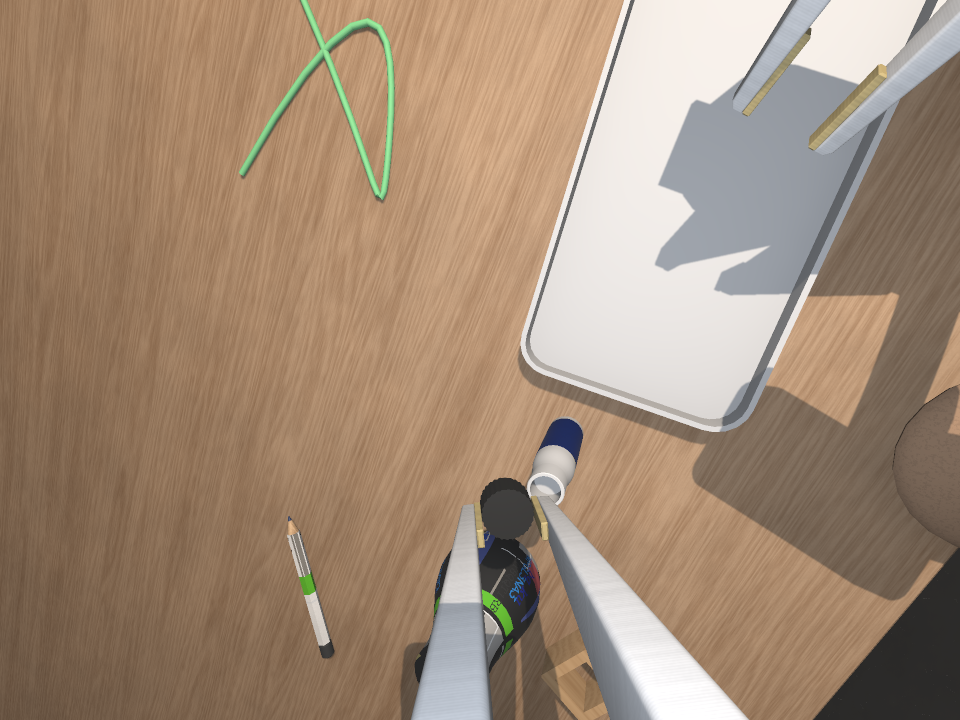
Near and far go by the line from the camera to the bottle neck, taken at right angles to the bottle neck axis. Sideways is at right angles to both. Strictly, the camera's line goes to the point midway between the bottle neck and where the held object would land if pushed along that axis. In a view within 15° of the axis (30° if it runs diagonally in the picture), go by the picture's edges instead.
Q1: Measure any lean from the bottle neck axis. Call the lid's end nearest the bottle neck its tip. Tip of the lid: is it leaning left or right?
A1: Left.

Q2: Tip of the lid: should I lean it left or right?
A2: Right.

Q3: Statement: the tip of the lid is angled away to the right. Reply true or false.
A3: false

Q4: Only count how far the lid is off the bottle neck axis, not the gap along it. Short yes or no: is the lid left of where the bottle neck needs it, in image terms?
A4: Yes

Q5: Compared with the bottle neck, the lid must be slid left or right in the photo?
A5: Right

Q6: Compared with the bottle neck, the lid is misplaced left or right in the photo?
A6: Left

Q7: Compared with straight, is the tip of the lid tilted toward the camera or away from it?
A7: The tip is tilted 11.0° away from the camera.

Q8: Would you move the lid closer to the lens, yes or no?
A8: Yes

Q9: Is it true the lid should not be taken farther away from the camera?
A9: Yes

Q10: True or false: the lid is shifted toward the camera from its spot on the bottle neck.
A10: False
